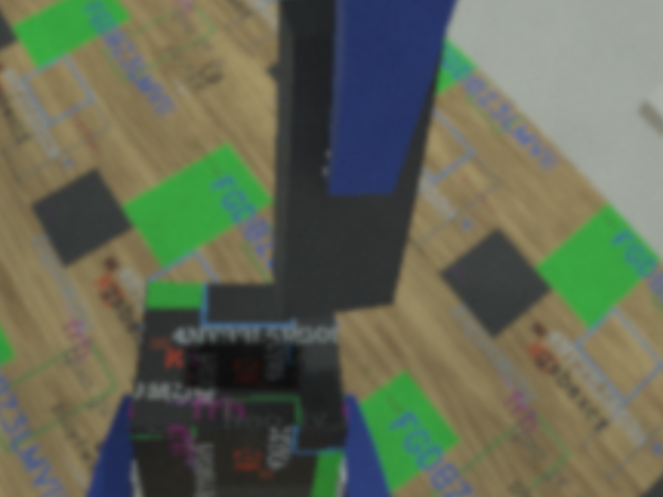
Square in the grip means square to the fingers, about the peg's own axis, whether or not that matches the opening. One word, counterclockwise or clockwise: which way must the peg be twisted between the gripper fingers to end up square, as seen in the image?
clockwise
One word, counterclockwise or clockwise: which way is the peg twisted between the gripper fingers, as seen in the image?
counterclockwise
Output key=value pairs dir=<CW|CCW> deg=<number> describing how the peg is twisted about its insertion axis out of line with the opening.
dir=CCW deg=8
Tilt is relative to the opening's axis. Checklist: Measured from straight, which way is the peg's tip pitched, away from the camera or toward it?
The tip is pitched 5° away from the camera.
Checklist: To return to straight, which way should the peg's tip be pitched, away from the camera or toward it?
The tip should be pitched 5° toward the camera.
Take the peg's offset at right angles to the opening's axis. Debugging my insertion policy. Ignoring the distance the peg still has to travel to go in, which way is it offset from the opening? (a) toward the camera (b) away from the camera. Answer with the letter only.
b
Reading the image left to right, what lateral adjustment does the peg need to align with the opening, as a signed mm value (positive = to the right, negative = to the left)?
-12.8 mm
